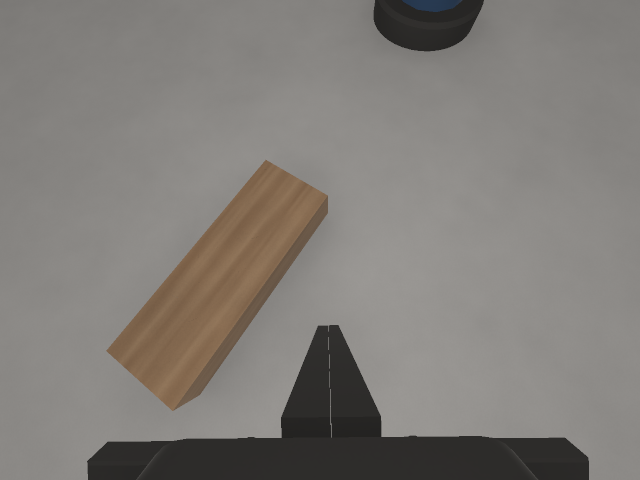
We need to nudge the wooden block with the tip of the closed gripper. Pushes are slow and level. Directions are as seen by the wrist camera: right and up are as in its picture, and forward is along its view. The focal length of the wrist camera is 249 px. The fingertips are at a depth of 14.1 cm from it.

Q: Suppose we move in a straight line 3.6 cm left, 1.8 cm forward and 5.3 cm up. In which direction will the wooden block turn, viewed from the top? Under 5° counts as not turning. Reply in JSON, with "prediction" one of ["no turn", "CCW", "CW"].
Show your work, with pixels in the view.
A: The push goes from (328, 335) to (271, 242).
In the view, it goes mostly up.
The center of mass is at (234, 271).
The push's line passes right of the center of mass.
Pushing up, right of the center of mass, turns it counterclockwise.
Answer: {"prediction": "CCW"}

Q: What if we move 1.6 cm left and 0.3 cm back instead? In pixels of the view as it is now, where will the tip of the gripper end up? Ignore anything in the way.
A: (300, 337)

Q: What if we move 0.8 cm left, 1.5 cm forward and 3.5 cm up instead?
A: (314, 270)

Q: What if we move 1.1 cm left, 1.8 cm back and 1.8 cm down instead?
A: (308, 385)

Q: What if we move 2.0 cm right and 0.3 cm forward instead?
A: (363, 333)
